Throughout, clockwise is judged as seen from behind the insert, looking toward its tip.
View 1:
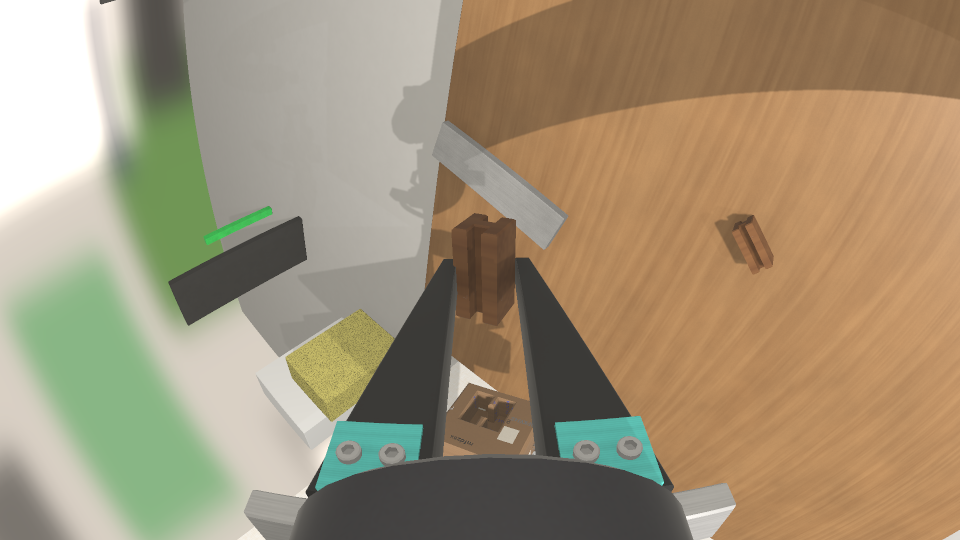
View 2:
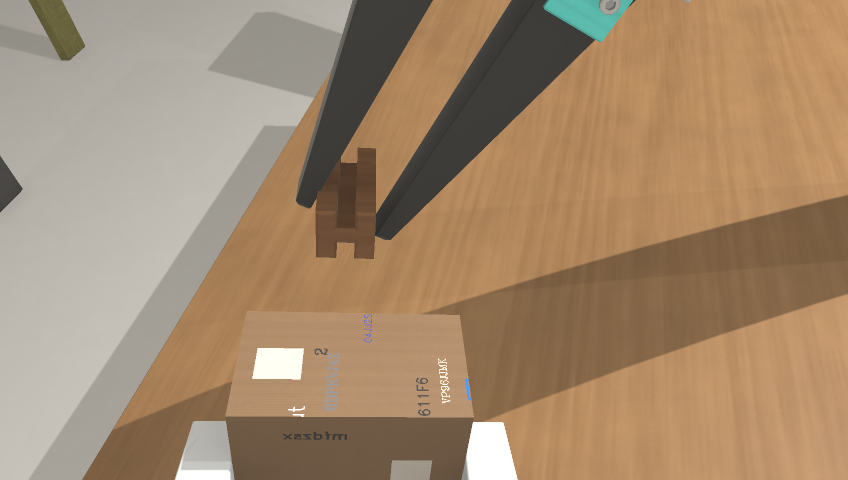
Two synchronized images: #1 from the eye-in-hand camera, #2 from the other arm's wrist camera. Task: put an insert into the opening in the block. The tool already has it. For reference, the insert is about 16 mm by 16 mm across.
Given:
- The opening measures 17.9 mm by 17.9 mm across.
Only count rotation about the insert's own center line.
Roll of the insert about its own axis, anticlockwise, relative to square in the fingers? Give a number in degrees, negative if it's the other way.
-25
